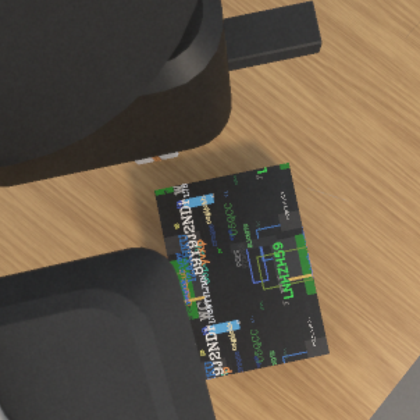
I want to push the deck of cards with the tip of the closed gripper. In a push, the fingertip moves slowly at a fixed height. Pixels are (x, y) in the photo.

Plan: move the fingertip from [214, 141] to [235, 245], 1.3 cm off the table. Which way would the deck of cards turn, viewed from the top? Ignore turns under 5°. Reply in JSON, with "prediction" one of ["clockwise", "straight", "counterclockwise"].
{"prediction": "straight"}
